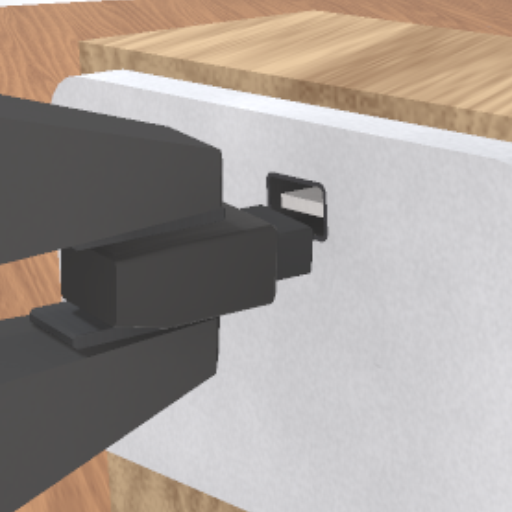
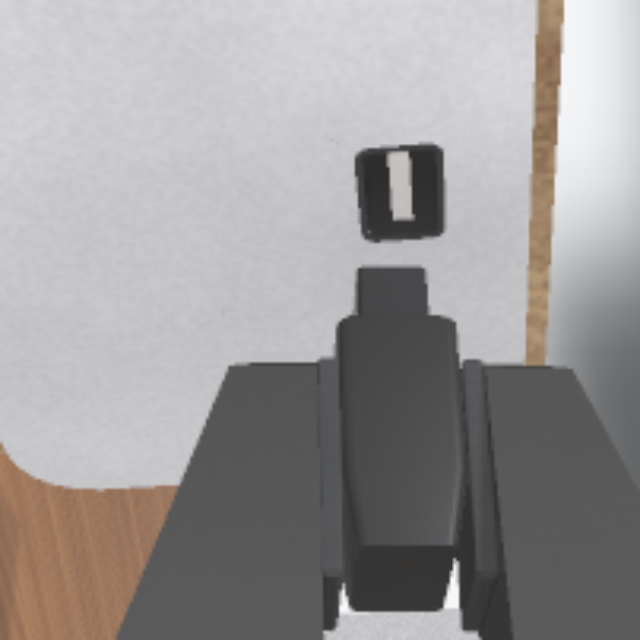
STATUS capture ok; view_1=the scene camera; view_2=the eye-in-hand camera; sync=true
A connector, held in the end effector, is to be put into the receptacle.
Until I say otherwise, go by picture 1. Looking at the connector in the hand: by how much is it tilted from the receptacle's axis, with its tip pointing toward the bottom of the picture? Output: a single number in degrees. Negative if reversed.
0
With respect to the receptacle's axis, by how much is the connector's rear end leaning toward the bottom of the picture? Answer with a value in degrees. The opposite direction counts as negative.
0
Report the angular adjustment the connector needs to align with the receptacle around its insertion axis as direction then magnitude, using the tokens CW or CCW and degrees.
CCW 7
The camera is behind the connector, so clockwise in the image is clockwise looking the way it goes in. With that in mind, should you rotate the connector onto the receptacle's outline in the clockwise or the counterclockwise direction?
Rotate it in the counterclockwise direction.
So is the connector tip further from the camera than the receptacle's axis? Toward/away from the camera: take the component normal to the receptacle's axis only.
no
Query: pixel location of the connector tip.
[286, 238]
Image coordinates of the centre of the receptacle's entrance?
[296, 206]
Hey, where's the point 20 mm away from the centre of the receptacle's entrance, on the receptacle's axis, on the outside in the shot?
[156, 235]
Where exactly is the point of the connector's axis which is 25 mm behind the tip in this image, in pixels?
[101, 277]
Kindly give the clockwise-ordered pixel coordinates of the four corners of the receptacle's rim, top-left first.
[269, 175], [322, 188], [324, 237], [271, 224]
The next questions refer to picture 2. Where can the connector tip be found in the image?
[386, 302]
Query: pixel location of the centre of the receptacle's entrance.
[401, 194]
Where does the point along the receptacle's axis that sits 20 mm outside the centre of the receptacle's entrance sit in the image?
[412, 391]
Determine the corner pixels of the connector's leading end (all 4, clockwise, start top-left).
[357, 264], [426, 264], [414, 338], [349, 338]
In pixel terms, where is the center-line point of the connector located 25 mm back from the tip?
[400, 560]
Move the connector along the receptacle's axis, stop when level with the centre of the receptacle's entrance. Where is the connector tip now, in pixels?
[384, 244]
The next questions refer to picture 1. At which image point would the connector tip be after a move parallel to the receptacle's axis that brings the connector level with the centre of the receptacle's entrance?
[329, 228]
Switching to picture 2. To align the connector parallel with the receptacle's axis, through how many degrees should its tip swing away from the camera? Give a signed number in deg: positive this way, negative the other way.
0
